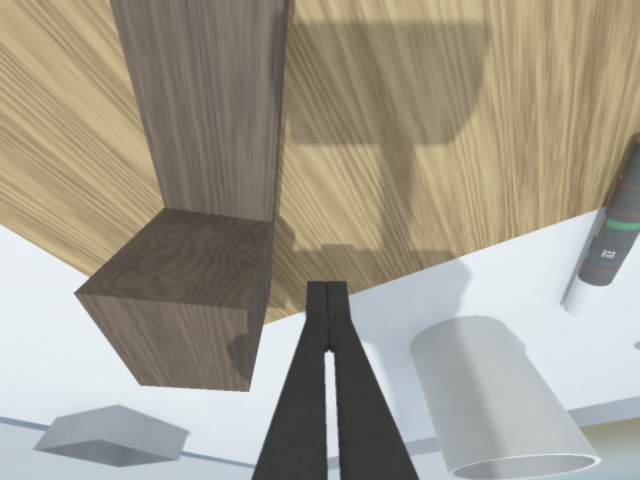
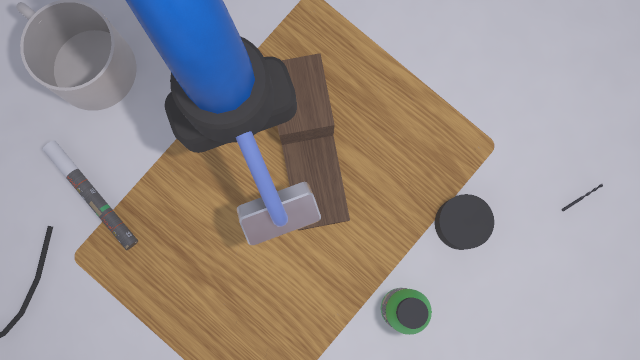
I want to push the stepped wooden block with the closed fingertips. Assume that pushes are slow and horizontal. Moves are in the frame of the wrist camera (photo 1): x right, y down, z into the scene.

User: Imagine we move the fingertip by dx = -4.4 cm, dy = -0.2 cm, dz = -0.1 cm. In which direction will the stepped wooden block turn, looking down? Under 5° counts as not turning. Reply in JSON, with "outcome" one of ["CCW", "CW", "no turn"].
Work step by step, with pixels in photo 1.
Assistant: The push goes from [326, 285] to [237, 282].
In photo 1, it goes mostly left.
The center of mass is at [212, 264]. Projected to the push's height, it's at [204, 281].
The push's line passes through the center of mass.
Pushing left, through the center of mass, slides it with almost no turn.
Answer: {"outcome": "no turn"}
